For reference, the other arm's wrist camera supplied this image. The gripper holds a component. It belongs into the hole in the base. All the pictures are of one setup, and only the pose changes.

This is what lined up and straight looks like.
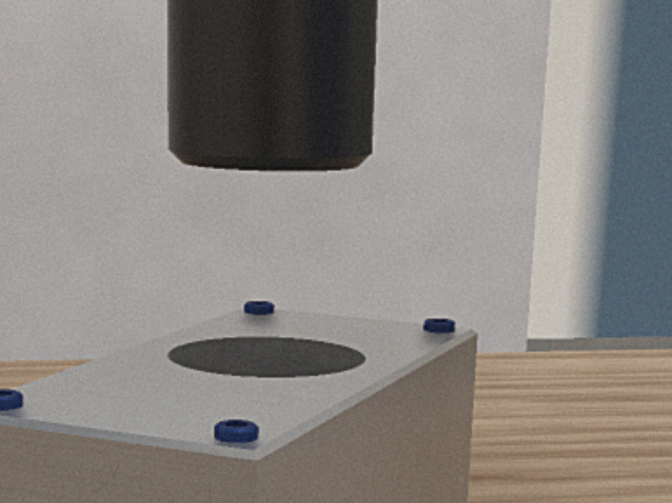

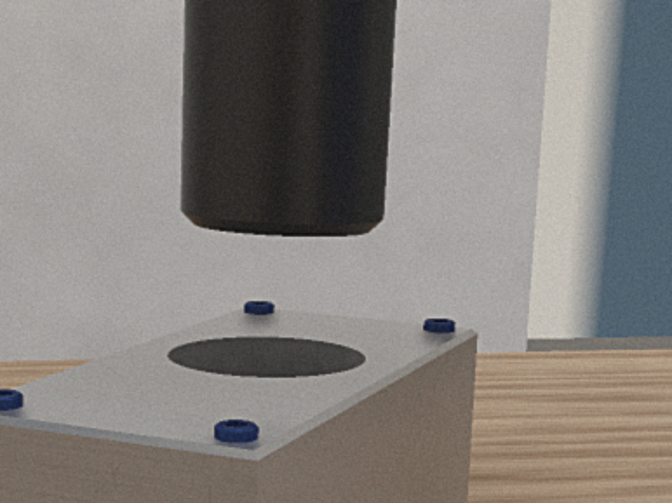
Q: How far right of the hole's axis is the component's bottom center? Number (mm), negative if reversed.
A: 2.0

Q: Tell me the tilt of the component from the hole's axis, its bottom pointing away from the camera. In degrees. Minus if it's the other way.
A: -1

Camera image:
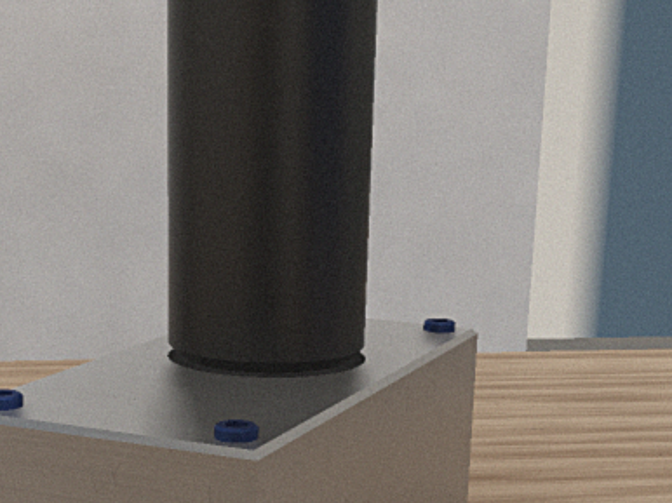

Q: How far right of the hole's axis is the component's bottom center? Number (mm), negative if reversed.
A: -0.1

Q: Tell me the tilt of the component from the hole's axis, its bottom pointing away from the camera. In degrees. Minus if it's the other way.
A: 0
